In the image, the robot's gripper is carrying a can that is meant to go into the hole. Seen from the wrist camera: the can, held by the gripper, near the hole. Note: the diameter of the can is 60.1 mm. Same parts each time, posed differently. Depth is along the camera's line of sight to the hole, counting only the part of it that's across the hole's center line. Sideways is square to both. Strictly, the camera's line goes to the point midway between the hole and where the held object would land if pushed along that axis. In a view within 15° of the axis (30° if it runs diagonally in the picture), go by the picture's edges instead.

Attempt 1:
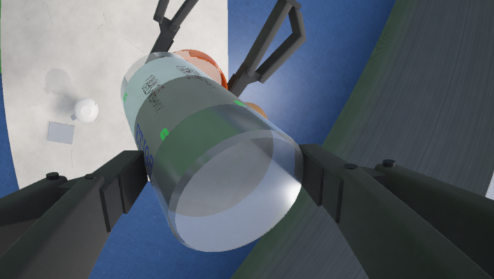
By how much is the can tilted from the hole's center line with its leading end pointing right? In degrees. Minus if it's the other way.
-13
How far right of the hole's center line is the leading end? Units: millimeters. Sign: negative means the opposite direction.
-24
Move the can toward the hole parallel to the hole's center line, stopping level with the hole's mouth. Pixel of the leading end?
(159, 75)

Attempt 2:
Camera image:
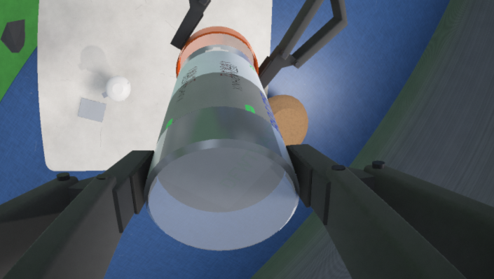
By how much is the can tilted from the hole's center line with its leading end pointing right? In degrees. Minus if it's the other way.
0
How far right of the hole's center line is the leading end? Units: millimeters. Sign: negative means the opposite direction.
0
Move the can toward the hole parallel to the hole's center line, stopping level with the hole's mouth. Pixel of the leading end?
(217, 72)

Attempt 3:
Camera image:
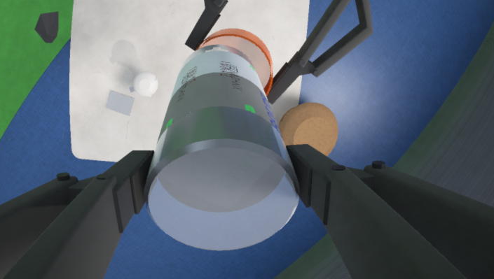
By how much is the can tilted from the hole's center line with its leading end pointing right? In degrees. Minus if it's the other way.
-9
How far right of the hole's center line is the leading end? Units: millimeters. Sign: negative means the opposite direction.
-7
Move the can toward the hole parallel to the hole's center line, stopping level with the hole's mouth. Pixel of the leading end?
(220, 75)

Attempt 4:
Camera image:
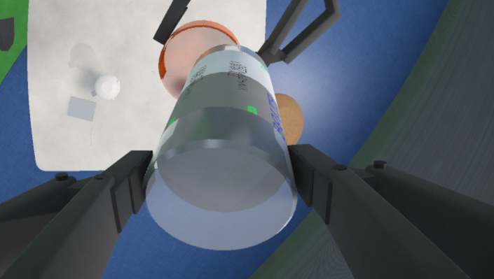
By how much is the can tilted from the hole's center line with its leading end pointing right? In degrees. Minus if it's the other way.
+5
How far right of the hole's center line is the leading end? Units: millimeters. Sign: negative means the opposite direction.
+22
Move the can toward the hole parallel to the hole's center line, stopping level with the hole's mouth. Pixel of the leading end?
(229, 75)

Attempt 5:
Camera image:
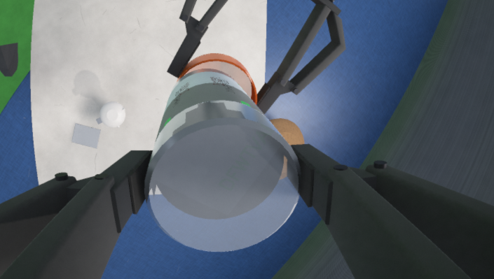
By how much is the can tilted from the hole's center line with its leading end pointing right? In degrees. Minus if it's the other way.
-3
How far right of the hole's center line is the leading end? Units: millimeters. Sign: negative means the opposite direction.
-7
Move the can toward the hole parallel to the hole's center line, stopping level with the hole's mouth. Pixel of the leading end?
(206, 101)

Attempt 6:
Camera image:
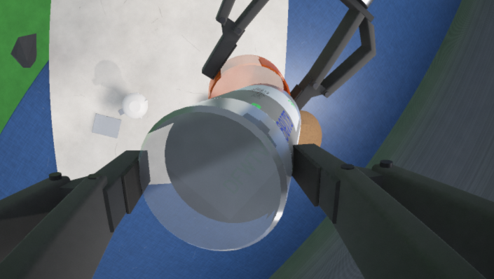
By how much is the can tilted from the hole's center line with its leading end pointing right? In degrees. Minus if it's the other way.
+13
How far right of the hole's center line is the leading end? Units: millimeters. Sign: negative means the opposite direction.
+6
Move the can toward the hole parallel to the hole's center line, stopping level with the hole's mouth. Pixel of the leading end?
(259, 110)

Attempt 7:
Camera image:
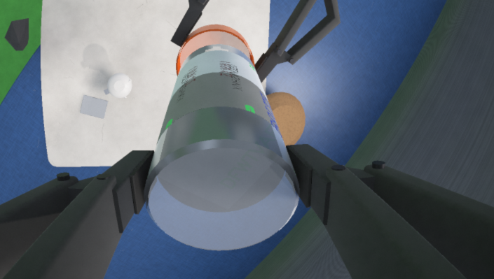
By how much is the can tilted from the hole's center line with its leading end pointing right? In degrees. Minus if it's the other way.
0
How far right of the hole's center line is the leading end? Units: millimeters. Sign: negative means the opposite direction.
+2
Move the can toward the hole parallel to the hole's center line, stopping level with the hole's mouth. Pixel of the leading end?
(217, 67)

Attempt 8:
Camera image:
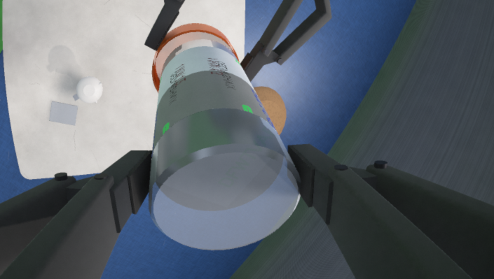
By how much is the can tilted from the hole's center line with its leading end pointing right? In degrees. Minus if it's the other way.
0
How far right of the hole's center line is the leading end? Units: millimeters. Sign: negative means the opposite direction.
+3
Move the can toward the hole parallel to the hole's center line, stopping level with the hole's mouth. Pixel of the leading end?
(200, 73)
